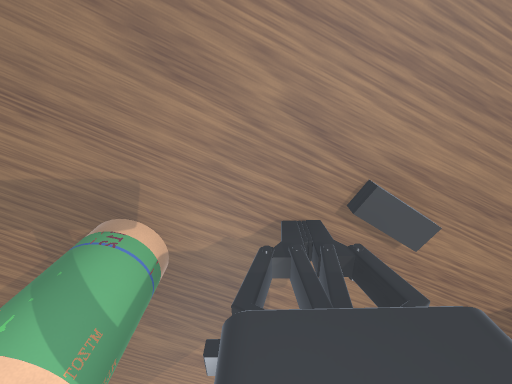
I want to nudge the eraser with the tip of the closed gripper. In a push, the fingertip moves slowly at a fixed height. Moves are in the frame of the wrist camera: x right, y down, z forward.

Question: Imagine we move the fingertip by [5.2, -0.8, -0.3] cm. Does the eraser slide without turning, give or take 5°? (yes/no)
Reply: no

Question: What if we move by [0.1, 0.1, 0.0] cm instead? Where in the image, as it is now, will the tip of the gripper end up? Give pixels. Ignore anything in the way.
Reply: [302, 230]
